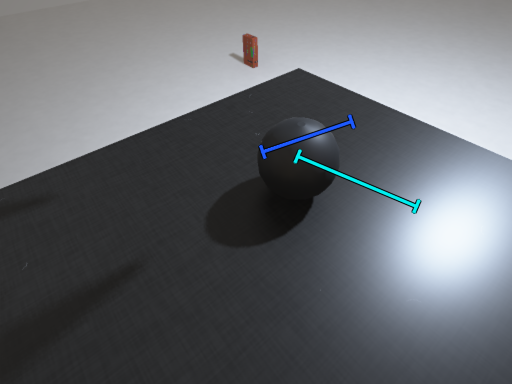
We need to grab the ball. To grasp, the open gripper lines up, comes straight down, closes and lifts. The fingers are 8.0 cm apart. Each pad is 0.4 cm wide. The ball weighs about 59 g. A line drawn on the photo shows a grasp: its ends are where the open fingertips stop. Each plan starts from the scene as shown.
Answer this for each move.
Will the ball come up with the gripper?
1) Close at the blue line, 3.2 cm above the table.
No.
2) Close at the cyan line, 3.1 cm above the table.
No.
